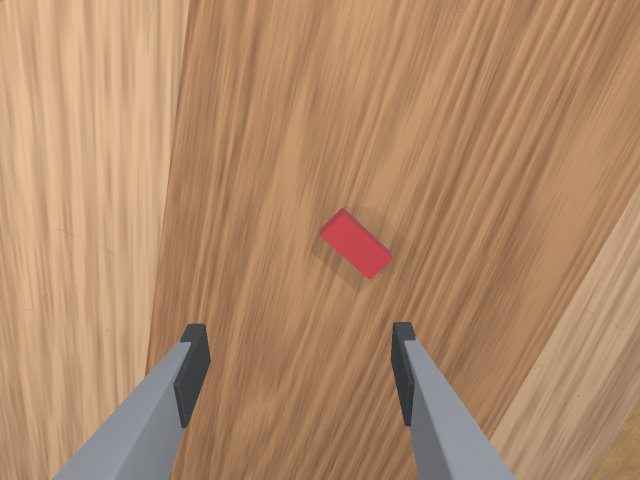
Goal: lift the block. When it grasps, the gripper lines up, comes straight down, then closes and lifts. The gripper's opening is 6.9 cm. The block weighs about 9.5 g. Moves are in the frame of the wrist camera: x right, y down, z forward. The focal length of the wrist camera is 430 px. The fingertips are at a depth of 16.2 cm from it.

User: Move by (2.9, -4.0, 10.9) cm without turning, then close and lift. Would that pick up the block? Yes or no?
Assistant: Yes
